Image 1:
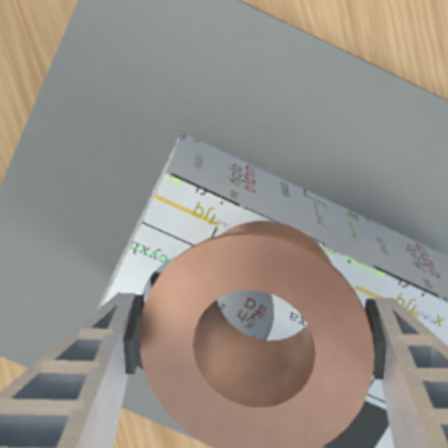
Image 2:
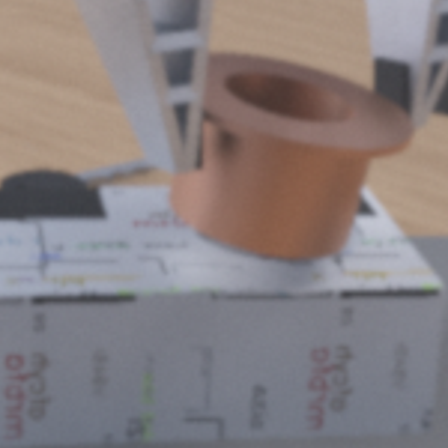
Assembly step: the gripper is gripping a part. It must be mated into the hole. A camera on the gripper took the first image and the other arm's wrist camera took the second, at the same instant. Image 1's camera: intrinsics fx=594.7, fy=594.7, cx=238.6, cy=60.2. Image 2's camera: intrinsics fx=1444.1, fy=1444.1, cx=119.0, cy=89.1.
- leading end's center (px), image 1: [266, 291]
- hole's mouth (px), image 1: [206, 311]
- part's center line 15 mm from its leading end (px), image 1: [259, 322]
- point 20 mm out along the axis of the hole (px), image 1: [200, 361]
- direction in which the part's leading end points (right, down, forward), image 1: [0.15, -0.10, 0.98]
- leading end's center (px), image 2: [258, 215]
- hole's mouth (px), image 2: [276, 226]
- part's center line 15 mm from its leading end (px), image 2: [275, 148]
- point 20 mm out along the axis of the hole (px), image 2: [282, 140]
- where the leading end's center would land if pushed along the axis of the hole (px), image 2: [255, 262]
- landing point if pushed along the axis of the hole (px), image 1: [265, 268]

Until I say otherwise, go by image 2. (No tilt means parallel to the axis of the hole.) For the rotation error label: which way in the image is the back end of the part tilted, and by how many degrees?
Right, 10°

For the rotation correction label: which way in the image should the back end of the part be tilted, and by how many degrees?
Left, 10°

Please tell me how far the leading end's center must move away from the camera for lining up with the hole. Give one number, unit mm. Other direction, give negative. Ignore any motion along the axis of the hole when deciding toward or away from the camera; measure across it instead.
21

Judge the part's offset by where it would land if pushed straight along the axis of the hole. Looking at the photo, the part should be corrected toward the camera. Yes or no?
No
